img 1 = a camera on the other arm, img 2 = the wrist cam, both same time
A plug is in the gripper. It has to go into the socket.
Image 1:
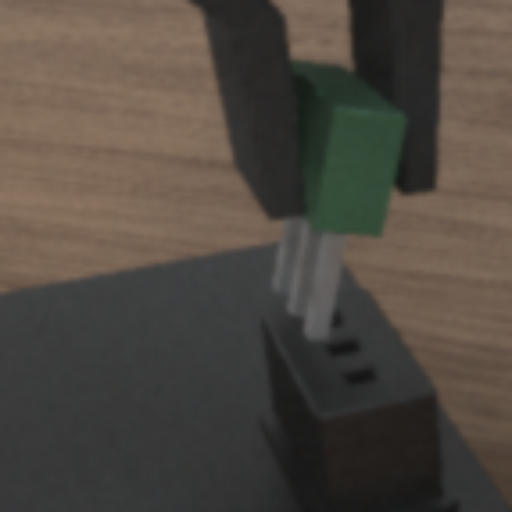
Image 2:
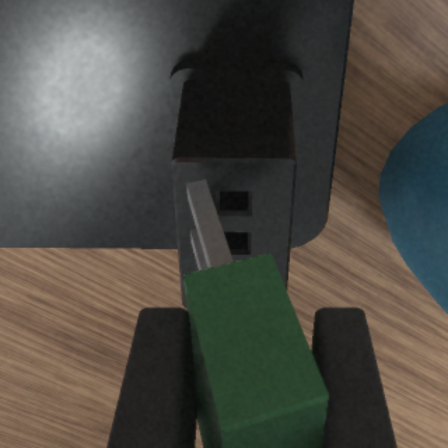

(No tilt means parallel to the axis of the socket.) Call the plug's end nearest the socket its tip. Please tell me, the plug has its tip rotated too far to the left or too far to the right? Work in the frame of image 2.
Too far to the left.
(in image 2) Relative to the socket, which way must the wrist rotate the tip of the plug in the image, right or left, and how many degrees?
Right, 16.5 degrees
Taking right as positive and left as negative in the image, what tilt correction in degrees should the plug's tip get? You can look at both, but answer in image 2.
16.5°
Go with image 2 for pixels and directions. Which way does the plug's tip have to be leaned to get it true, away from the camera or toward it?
Toward
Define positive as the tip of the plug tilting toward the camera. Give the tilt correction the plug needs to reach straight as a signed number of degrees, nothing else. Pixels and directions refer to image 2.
4.1
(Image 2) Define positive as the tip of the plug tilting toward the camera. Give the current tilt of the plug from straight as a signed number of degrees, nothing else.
-4.1
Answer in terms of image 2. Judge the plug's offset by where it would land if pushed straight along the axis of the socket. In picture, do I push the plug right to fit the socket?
Yes
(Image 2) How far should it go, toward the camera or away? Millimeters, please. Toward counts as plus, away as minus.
-6 mm
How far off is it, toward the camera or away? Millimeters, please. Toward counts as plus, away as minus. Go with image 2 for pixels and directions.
+6 mm
